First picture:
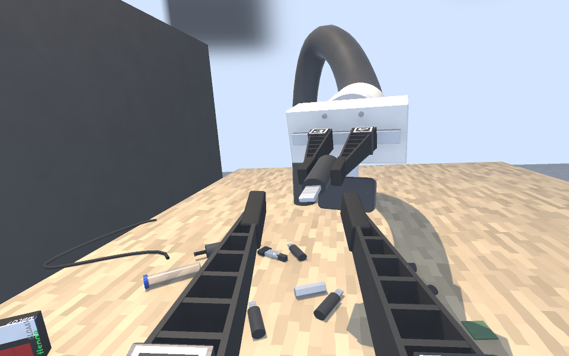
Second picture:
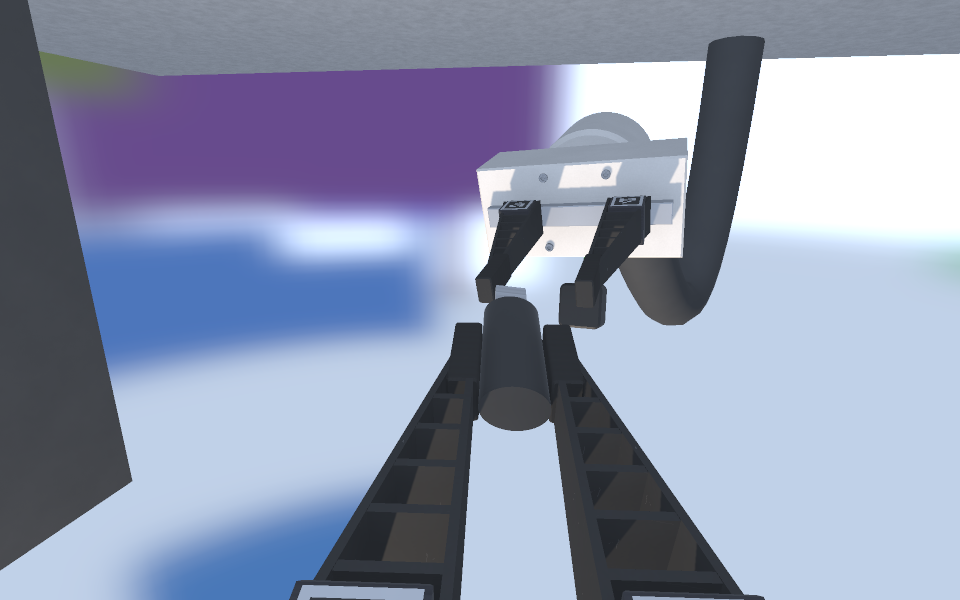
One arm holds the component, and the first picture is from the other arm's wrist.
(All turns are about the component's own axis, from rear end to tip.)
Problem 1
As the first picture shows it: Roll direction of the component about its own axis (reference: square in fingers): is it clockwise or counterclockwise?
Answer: Counterclockwise

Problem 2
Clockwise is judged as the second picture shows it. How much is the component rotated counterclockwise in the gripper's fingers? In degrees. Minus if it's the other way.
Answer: -6
